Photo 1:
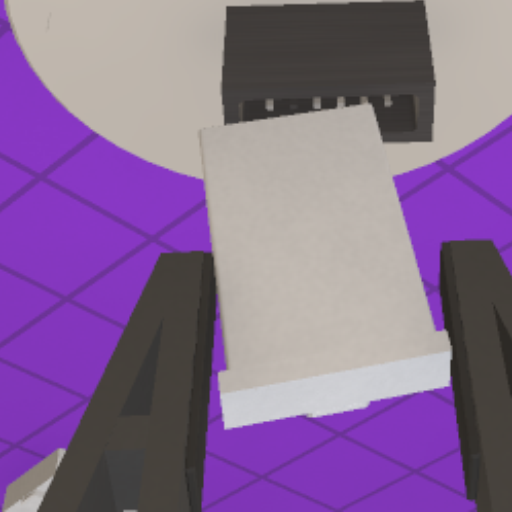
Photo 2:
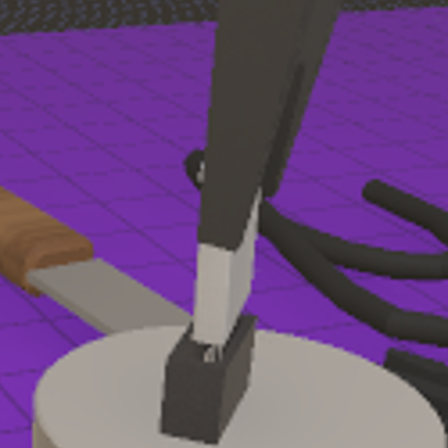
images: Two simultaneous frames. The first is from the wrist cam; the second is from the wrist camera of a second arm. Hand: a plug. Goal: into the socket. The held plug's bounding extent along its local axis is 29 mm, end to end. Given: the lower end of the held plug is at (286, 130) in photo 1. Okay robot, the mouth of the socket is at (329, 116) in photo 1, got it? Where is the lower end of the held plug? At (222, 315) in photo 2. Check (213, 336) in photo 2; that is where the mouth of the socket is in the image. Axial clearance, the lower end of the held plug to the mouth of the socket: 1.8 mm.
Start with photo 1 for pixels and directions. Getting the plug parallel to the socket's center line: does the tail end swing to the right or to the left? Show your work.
Tip at (286, 130)
20 mm back along its center line: (319, 294)
If it were straight, that would be at (285, 297)
The difference has a component of 33.7 px to the right
At about 11.12 px/mm, that's 33.7 / 11.12 = 3.0 mm
Its tail end leans asin(3.0 / 20) = 9° that way, so its tip points to the left
So: left

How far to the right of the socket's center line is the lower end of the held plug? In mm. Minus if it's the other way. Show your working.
Tip at (286, 130), socket at (329, 116)
Gap along the axis ≈ 1.8 mm
Pushed straight in, it lands at (286, 117)
Its miss has a component of 42.7 px to the left
Scale that way ≈ 9.55 px/mm
Offset = 42.7 / 9.55 = 4.5 mm
So: -4.5
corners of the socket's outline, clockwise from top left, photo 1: (238, 100), (418, 94), (417, 131), (241, 138)
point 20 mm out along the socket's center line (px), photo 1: (334, 279)
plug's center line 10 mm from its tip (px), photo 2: (226, 259)
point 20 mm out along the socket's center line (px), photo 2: (227, 213)
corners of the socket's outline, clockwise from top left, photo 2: (210, 311), (245, 317), (217, 363), (180, 356)
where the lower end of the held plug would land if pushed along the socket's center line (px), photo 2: (220, 325)

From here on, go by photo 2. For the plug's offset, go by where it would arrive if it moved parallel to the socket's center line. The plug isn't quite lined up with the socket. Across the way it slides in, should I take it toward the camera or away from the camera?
toward
